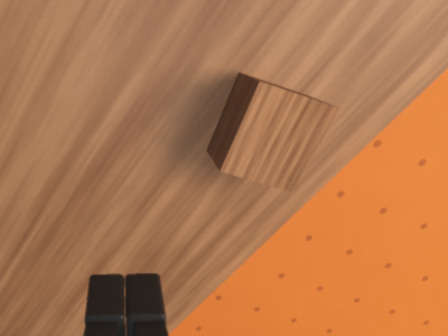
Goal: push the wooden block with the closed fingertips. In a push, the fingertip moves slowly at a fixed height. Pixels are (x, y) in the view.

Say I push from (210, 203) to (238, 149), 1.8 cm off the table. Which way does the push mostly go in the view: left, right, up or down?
up

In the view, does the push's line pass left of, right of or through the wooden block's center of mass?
Left of it

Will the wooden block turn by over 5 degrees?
Yes.
